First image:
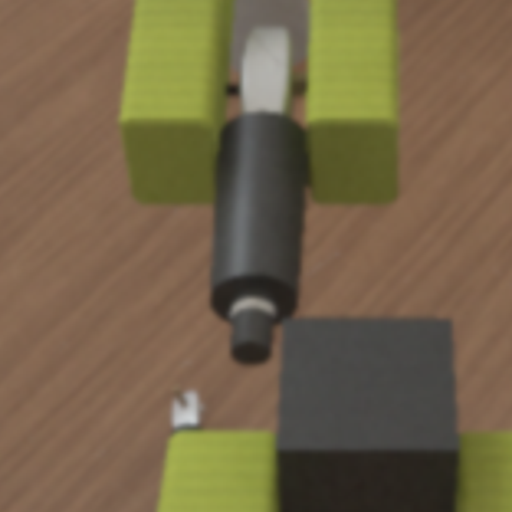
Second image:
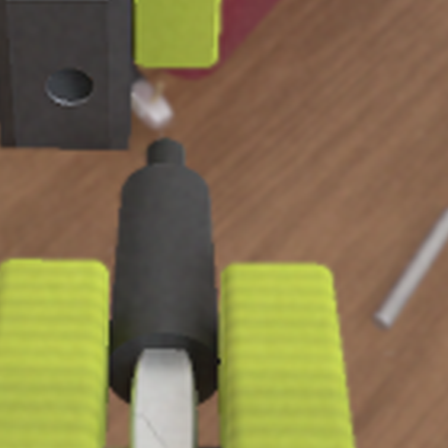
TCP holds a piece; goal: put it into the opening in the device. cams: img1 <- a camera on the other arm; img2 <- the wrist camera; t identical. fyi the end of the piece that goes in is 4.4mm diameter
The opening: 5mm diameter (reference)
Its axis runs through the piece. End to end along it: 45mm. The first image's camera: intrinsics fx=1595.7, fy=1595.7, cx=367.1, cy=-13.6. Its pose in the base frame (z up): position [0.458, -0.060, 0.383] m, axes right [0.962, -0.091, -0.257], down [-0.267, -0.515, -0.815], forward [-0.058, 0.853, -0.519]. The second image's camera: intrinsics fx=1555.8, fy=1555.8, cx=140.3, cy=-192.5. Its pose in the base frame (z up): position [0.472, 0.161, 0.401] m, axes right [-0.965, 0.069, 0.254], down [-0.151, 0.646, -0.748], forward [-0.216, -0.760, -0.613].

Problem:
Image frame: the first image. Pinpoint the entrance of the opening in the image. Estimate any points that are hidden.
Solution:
(356, 404)
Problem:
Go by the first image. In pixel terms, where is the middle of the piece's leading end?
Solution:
(250, 354)
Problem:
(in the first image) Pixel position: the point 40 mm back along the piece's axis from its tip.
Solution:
(268, 74)
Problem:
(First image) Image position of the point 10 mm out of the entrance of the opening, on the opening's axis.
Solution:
(356, 322)
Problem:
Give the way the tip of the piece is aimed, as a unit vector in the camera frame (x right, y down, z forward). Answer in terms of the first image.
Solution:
[0.00, 0.66, -0.75]
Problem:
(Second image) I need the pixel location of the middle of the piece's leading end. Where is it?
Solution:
(165, 152)
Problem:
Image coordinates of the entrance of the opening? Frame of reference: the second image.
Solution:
(70, 87)
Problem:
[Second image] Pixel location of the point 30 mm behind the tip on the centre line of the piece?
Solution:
(163, 383)
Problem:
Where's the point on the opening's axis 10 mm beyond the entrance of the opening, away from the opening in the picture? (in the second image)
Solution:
(64, 154)
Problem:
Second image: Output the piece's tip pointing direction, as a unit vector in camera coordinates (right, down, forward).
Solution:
[0.02, -0.50, 0.86]
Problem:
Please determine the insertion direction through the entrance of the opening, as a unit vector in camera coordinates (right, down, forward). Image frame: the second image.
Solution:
[0.02, -0.56, 0.83]
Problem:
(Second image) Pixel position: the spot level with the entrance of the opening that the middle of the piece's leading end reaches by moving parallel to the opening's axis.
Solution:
(166, 101)
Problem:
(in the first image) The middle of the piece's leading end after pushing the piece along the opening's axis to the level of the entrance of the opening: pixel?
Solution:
(246, 417)
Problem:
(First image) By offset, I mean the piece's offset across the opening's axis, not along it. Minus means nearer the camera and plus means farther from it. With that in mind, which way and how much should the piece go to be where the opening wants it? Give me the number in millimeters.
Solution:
-2.5 mm
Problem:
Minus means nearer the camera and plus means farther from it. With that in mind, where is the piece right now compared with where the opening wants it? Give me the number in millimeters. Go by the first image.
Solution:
+2.5 mm
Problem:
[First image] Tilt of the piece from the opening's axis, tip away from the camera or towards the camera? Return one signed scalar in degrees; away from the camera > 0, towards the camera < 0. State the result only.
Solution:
+4
